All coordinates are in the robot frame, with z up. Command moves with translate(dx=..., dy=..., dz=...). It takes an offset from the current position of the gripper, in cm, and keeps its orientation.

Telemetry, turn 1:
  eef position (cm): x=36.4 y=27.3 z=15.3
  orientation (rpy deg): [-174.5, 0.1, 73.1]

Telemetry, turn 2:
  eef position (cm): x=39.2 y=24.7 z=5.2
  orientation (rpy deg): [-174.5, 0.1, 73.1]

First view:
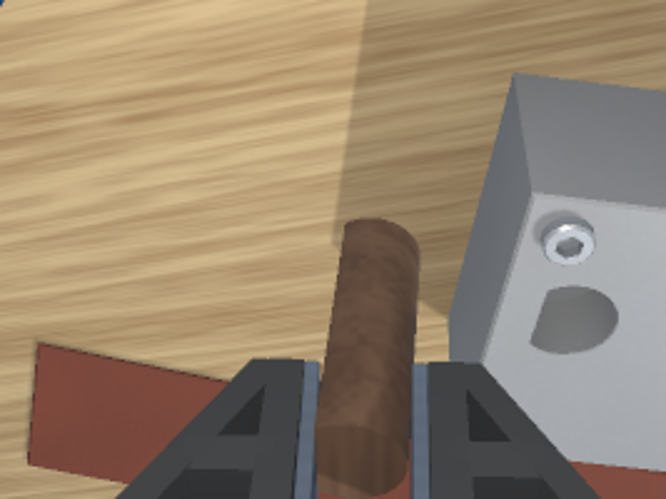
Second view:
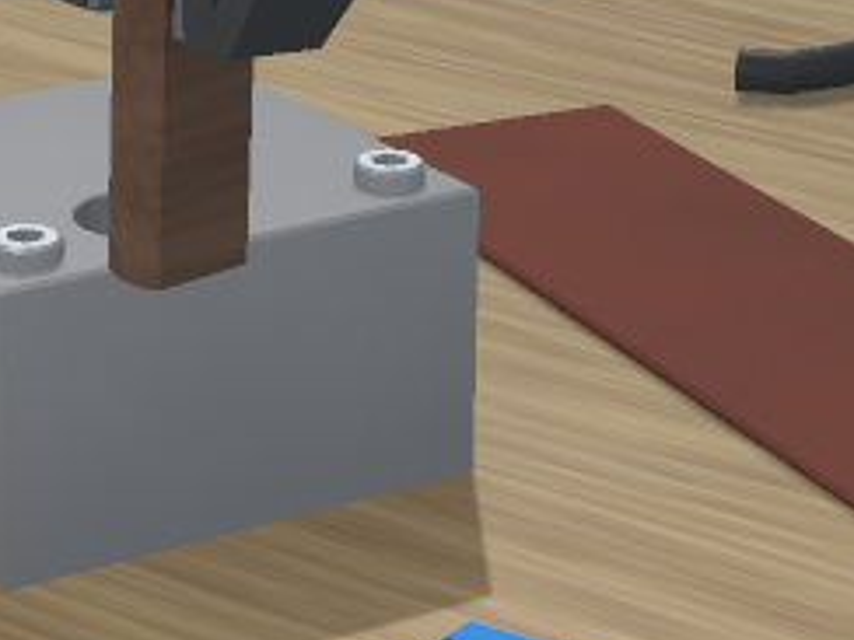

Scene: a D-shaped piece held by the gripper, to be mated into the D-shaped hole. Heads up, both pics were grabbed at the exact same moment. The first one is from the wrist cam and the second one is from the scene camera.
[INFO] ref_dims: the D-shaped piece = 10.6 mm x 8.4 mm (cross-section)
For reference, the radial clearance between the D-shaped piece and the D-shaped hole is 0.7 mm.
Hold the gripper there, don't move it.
translate(dx=0.0, dy=0.0, dz=0.0)
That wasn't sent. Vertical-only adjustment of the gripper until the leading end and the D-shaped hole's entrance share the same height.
translate(dx=0.0, dy=0.0, dz=-0.7)
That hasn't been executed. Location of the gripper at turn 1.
x=36.4 y=27.3 z=15.3
